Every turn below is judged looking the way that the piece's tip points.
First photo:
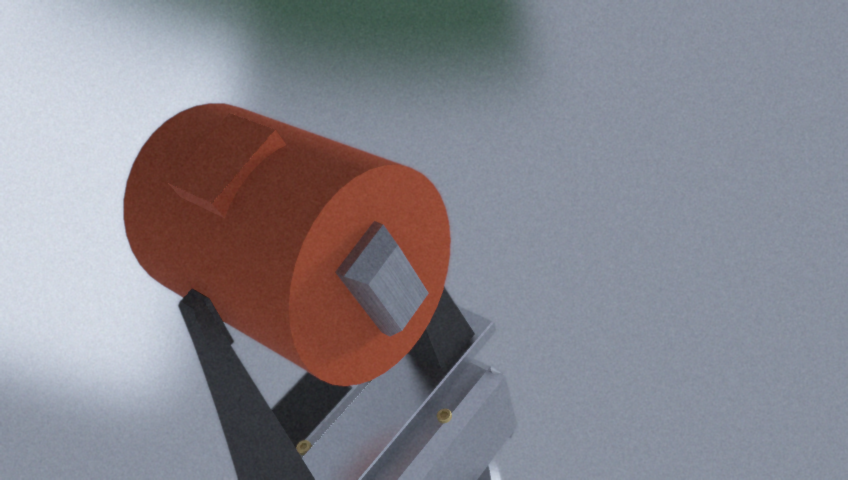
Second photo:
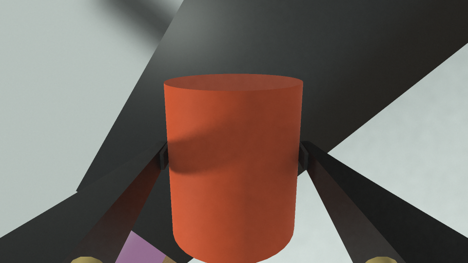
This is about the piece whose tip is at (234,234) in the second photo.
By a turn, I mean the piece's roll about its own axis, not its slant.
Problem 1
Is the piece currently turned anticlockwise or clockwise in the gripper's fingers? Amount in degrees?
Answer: Clockwise, 12 degrees
